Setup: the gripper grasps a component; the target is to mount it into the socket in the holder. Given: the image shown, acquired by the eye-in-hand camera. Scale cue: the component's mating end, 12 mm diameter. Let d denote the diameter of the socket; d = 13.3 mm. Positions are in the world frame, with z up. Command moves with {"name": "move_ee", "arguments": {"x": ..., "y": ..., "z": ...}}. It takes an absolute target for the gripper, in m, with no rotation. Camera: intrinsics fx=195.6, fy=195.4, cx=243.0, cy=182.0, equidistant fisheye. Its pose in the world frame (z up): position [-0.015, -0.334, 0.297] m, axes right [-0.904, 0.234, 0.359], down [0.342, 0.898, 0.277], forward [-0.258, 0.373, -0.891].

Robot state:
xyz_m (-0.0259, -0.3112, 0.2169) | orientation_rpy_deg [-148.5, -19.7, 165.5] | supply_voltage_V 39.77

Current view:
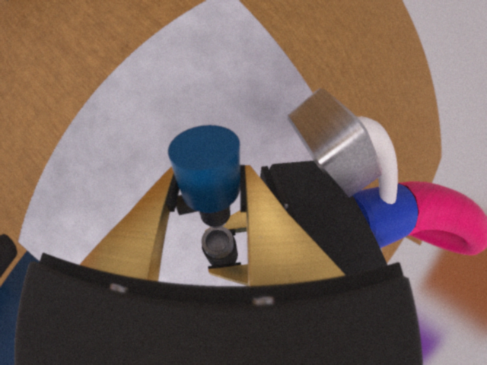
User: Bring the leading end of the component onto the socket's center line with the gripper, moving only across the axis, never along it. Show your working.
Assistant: Now at (-0.0259, -0.3112, 0.2169)
Move by (0.0039, 0.0028, 0.0051)
x: -0.0259 + 0.0039 = -0.0220
y: -0.3112 + 0.0028 = -0.3084
z: 0.2169 + 0.0051 = 0.2220
Answer: {"name": "move_ee", "arguments": {"x": -0.0220, "y": -0.3084, "z": 0.2220}}

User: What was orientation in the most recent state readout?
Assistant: [-148.5, -19.7, 165.5]

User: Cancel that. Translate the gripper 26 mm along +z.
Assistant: {"name": "move_ee", "arguments": {"x": -0.0259, "y": -0.3112, "z": 0.2429}}
